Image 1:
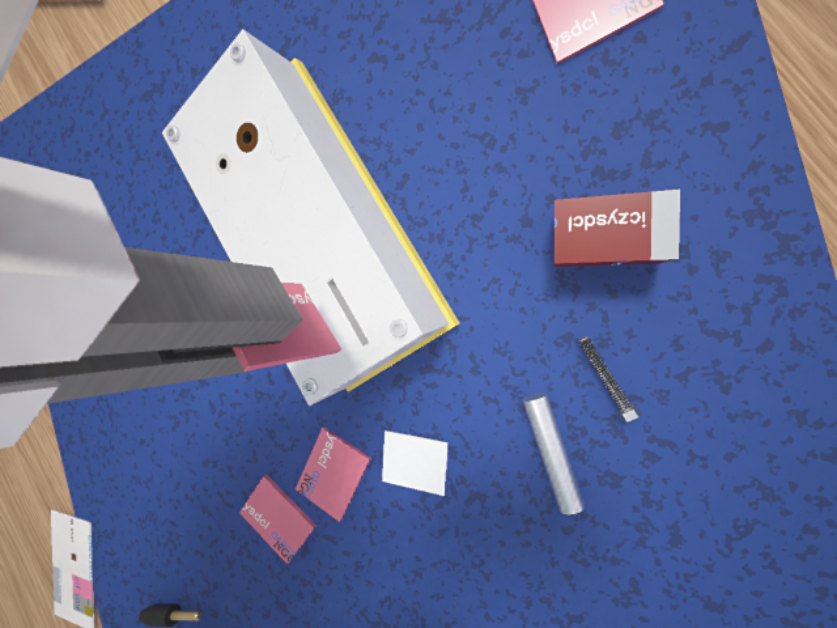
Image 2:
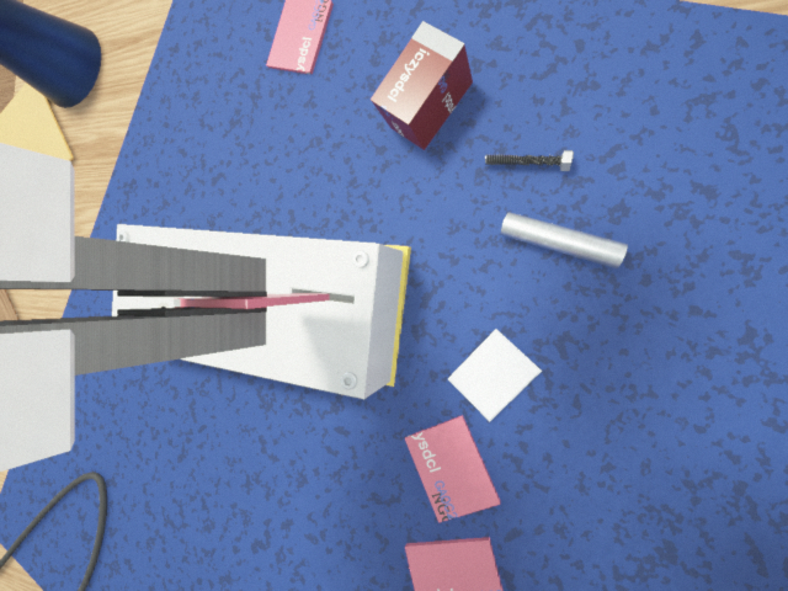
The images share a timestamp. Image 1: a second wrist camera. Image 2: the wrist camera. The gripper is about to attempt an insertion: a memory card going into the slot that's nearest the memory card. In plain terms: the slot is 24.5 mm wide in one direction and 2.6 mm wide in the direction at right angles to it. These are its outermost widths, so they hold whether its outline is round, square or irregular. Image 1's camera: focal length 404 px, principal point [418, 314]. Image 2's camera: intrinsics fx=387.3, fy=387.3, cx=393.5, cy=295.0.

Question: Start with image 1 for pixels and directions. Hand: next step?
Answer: Swing the memory card's rear end 4° down in the image and 4° closer to the camera, pivoting on its leading end. Twist it 6° clockwise, as seen from its rear end. Then guide it straight in.
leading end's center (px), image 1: [319, 317]
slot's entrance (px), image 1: [346, 312]
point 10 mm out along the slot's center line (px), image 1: [328, 315]
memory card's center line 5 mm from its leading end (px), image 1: [307, 318]
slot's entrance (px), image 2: [321, 296]
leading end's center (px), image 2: [297, 297]
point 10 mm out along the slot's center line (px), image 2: [305, 296]
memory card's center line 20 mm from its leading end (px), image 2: [247, 300]
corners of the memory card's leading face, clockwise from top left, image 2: [266, 293], [329, 293], [329, 300], [267, 300]
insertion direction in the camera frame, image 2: [0.33, -0.02, 0.94]
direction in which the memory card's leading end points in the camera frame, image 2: [0.42, -0.04, 0.91]
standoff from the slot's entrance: 14 mm
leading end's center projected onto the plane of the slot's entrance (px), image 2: [320, 296]
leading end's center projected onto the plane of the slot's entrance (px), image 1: [346, 312]

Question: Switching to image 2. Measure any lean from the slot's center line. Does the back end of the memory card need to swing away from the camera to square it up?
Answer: No
